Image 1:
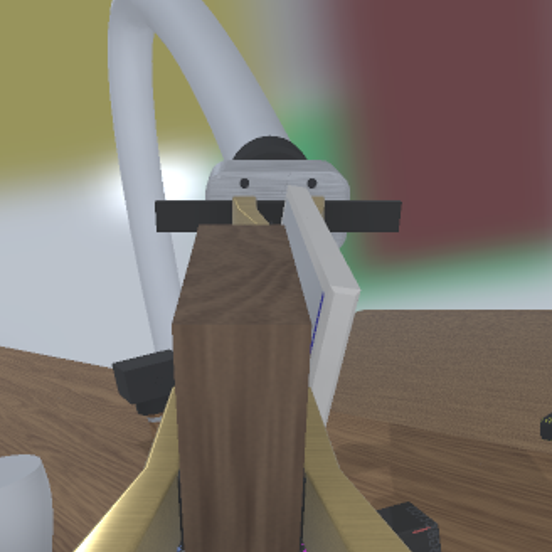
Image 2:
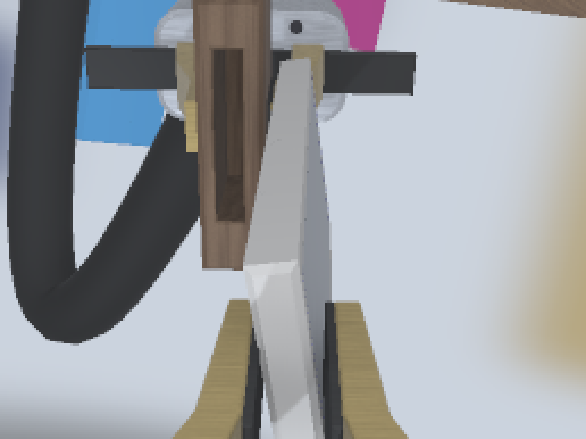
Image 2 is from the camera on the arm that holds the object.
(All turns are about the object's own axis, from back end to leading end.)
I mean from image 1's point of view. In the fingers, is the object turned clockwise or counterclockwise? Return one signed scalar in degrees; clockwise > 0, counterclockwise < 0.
8

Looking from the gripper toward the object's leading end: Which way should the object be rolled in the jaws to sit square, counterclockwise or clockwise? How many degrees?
8 degrees clockwise
